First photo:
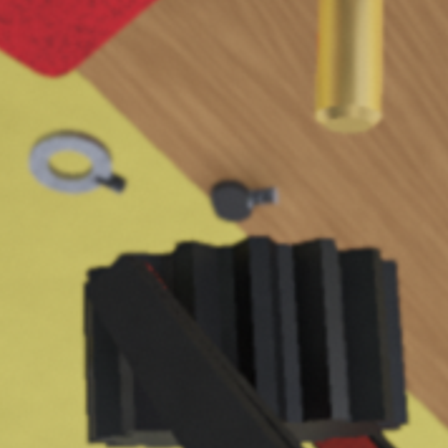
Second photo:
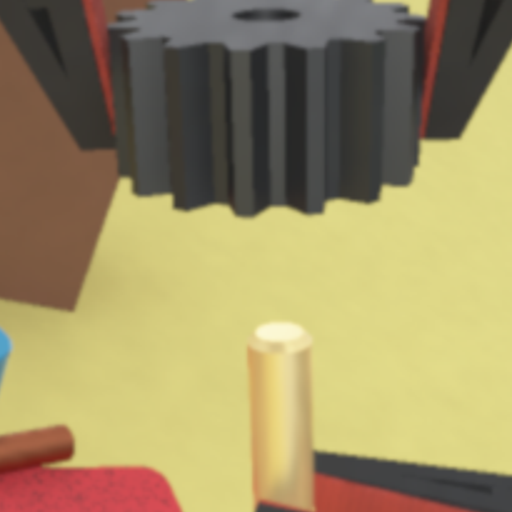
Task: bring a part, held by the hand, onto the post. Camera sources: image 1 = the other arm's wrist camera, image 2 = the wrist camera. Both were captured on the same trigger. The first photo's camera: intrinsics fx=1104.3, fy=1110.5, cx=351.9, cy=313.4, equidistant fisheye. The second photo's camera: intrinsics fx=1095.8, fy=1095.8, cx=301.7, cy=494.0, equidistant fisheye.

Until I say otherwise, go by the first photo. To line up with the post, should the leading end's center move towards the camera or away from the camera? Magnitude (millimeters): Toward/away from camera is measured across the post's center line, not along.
Towards, 4.5 mm
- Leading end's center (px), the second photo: (268, 162)
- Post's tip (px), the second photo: (279, 331)
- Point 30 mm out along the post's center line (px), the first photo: (342, 403)
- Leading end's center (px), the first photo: (239, 276)
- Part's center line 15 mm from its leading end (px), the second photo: (266, 36)

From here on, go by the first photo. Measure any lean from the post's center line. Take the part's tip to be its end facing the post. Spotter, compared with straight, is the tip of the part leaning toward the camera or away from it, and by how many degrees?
Away from the camera, 2°

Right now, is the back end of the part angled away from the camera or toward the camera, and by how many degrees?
Toward the camera, 2 degrees

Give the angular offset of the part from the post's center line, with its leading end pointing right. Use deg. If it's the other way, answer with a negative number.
-5

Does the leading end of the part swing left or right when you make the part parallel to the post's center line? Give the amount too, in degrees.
Right, 5 degrees
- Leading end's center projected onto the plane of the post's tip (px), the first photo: (245, 134)

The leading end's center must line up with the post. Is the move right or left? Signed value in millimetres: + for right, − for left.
11.3

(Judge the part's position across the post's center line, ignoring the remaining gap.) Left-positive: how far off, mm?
11.3 mm
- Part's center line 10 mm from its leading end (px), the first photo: (244, 367)
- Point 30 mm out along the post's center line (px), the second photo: (273, 59)
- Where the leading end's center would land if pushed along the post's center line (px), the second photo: (271, 293)
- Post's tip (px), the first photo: (348, 125)

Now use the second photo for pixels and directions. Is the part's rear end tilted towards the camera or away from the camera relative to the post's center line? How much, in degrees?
Towards, 5 degrees

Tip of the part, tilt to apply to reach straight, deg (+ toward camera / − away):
5°
